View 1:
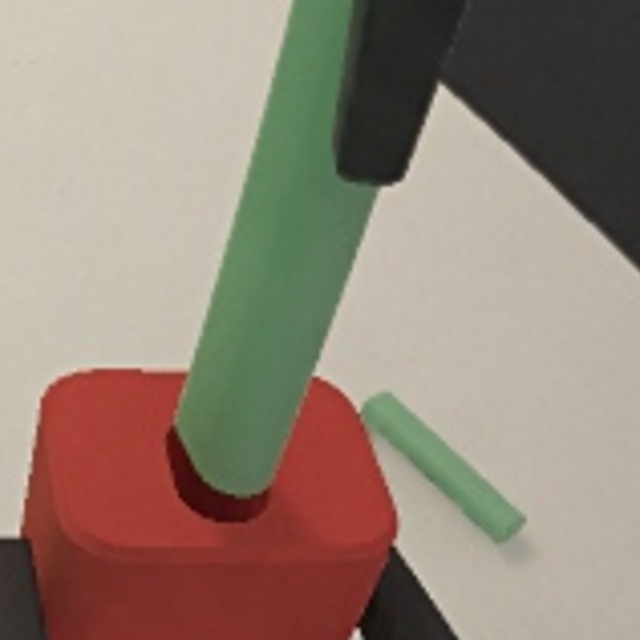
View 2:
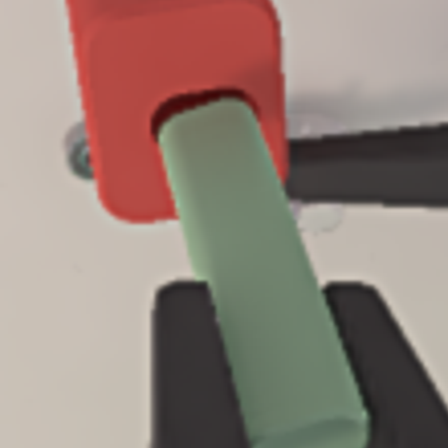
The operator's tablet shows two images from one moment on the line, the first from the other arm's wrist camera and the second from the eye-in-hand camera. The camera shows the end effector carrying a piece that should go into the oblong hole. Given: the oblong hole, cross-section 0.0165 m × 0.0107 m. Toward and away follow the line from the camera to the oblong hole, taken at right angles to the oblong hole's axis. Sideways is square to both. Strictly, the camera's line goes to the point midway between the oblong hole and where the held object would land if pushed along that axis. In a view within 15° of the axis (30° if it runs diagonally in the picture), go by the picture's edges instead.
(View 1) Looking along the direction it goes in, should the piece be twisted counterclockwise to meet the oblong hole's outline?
No.

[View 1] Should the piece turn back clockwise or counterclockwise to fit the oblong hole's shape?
clockwise

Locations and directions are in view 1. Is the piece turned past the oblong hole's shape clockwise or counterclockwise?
counterclockwise

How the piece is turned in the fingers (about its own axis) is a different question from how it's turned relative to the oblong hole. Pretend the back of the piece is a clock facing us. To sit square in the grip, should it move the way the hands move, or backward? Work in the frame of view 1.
It should move the way the hands move, 23°.

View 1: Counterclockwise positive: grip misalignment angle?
+23°

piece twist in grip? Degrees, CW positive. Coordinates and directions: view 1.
-23°

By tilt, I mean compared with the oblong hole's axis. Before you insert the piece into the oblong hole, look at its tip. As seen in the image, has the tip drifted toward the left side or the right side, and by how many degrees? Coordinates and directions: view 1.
The left side, 3 degrees
